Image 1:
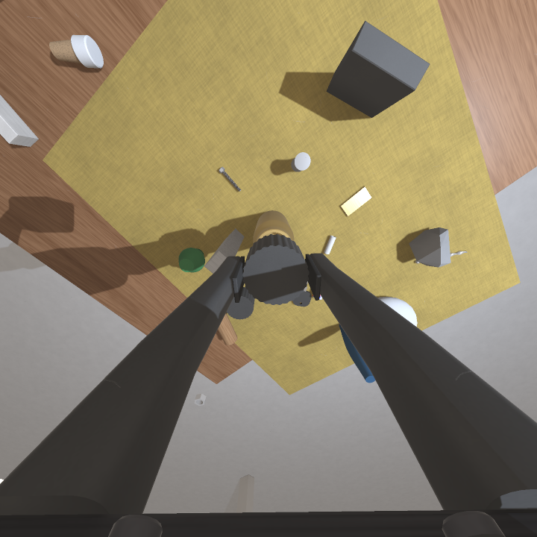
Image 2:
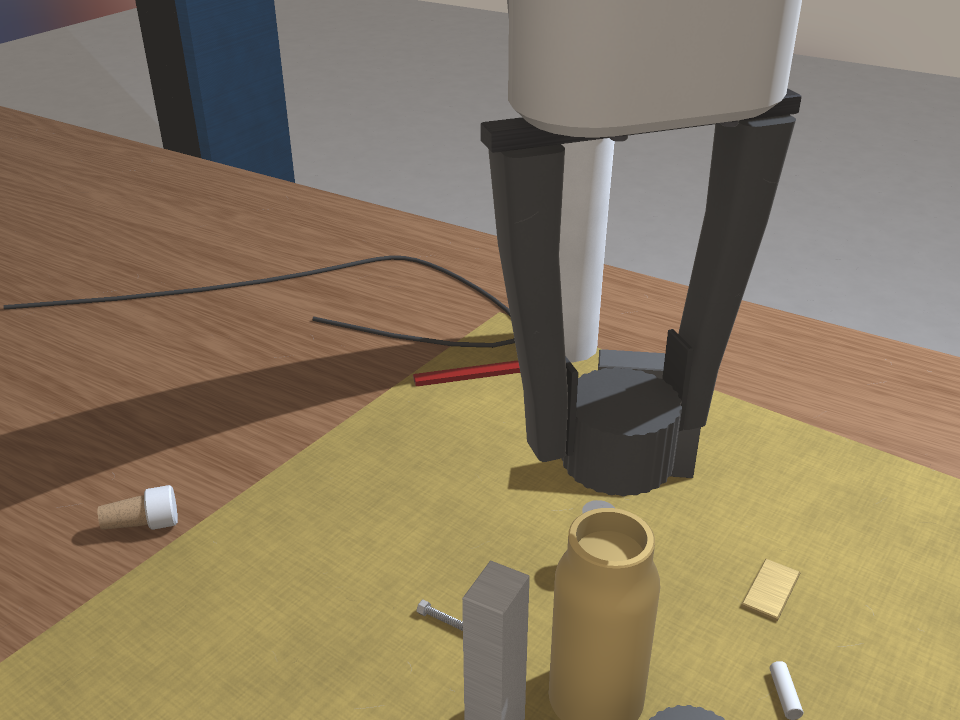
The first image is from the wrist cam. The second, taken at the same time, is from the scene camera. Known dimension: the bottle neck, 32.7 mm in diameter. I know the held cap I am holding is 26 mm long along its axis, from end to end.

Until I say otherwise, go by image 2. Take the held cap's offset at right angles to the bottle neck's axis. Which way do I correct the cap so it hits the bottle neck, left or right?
right
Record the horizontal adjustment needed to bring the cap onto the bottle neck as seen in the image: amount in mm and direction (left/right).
1 mm right
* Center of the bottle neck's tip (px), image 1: (274,247)
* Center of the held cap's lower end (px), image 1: (274,261)
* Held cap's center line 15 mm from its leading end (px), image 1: (275,269)
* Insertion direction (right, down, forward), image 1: [0.00, -0.39, 0.92]
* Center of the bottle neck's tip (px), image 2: (611,535)
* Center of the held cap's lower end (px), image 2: (617,458)
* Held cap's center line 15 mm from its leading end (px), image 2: (620,425)
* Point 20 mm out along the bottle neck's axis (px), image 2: (615,495)
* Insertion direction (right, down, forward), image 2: [0.00, 0.84, 0.55]
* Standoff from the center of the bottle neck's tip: 37 mm
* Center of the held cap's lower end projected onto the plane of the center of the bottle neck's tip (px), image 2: (609,534)
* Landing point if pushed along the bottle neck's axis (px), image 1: (273,246)
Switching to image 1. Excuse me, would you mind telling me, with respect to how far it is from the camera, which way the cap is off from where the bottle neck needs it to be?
Too near the camera
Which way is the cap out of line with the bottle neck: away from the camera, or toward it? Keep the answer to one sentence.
It is out of line toward the camera.
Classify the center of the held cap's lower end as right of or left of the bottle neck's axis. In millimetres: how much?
0 mm
